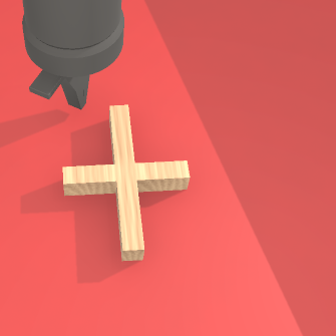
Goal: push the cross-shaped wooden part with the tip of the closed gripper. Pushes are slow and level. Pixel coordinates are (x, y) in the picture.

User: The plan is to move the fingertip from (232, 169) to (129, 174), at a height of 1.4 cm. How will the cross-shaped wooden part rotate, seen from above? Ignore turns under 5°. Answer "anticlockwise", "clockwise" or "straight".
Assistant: straight

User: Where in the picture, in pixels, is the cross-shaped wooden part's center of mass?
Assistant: (125, 178)

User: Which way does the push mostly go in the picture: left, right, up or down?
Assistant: left
